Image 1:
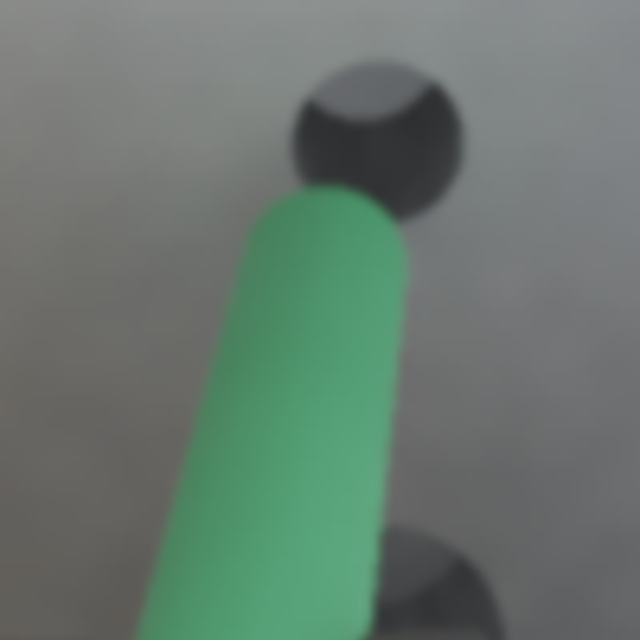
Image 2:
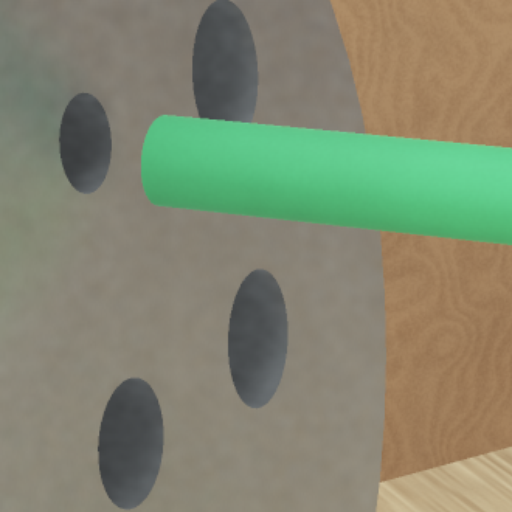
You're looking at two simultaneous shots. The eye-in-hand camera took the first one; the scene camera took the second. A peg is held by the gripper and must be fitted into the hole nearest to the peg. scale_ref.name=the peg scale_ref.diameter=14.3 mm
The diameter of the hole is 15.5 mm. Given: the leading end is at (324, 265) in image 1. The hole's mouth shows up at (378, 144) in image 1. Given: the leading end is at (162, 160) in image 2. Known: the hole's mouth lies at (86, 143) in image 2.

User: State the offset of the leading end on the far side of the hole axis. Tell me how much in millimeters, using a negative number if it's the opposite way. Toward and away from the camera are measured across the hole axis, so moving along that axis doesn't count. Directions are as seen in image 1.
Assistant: 8

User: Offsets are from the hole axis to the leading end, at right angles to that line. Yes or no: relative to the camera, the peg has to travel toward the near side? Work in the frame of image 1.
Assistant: Yes

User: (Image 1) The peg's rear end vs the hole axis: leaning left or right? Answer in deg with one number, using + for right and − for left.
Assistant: -5

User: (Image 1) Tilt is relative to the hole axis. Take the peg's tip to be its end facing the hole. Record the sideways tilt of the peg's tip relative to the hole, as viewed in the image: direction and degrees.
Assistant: Right, 5°
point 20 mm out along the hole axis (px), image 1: (388, 218)
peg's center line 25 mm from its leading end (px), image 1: (303, 376)
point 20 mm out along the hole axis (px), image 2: (203, 143)
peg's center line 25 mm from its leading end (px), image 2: (309, 175)
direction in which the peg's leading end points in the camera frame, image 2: [-0.95, -0.13, 0.28]
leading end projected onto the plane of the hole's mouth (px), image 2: (117, 160)
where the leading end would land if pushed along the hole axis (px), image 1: (322, 234)

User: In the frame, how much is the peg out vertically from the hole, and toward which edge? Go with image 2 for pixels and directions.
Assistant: 3 mm, toward the bottom edge

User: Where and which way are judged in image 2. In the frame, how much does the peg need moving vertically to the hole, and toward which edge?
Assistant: 3 mm, toward the top edge
